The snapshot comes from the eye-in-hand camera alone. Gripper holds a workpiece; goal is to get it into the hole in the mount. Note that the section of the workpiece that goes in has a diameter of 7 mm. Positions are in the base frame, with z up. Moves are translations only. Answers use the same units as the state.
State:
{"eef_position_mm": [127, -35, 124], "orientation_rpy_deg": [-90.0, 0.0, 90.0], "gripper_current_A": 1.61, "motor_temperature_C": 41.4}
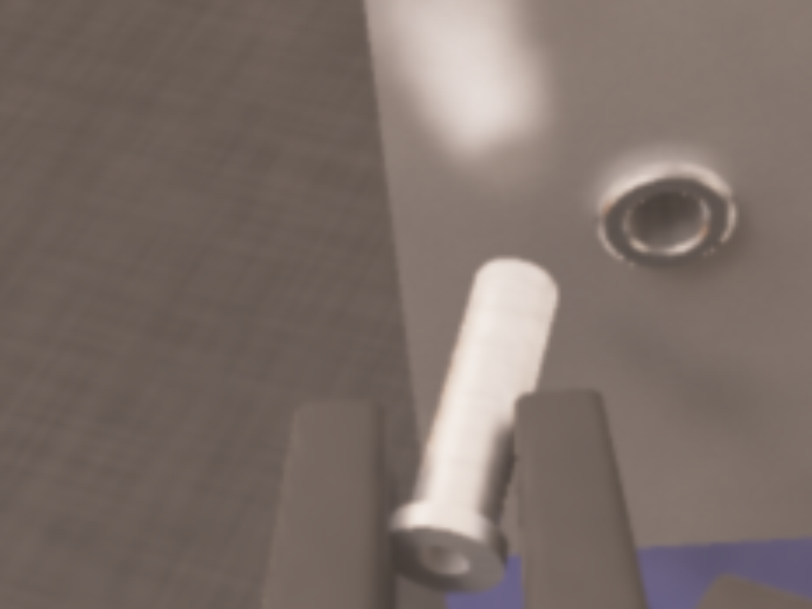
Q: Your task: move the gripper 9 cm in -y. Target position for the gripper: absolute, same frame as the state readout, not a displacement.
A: [127, -125, 124]
